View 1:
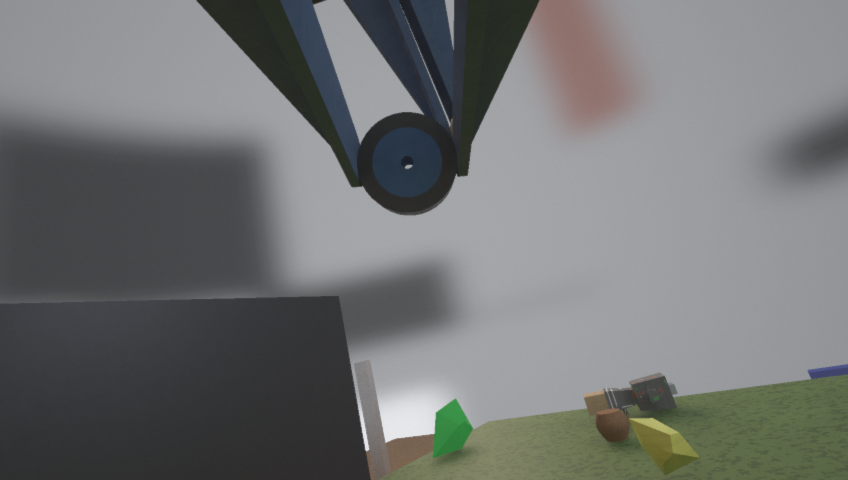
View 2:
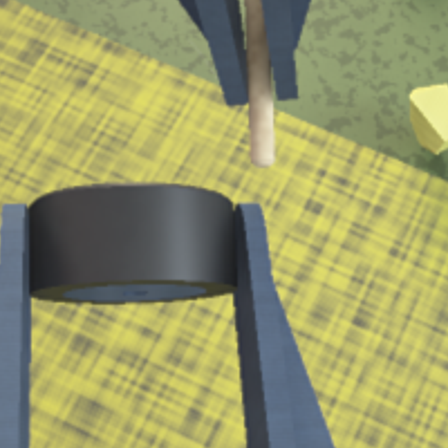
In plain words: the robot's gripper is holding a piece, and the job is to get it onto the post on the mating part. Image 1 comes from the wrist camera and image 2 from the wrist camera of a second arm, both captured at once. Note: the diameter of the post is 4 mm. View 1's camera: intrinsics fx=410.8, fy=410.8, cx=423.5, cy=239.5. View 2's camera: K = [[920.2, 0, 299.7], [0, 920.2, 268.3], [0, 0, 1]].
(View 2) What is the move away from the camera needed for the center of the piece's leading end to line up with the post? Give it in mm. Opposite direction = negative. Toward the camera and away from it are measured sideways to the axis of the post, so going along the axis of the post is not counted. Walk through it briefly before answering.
View 2: leading end at [133, 204], post at [262, 166]
View 1: leading end at [409, 170], post at [456, 121]
Let g be the gap along the axis, d the offset away from view 2's camera, and s the offset to the right in view 2
s ≈ -22.3 mm
In view 2 it looks 6.0 mm out along the axis: 0.98 g + 0.2 d + 0.02 s = 6.0
In view 1 it looks -22.2 mm out along the axis: 0.26 g - 0.87 d + 0.41 s = -22.2
Solving: g = 3.3 mm, d = 16.0 mm
Answer: -16.0
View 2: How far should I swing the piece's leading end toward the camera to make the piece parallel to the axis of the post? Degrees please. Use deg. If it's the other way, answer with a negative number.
2
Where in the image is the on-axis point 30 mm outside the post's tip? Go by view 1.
[461, 97]
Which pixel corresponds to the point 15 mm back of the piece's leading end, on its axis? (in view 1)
[407, 162]
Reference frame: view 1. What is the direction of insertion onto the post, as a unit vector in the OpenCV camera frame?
[0.02, -0.03, 1.00]
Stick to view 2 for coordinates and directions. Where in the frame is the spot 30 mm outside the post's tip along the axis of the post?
[269, 348]
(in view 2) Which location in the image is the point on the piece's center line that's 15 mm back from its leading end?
[135, 287]
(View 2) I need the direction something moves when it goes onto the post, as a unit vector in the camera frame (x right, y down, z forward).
[-0.04, -0.99, 0.09]
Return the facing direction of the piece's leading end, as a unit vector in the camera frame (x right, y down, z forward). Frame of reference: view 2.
[-0.05, -0.99, 0.13]
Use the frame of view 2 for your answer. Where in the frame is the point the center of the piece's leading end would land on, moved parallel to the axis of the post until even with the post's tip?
[132, 186]
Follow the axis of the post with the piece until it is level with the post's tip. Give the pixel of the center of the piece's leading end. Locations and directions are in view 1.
[410, 171]
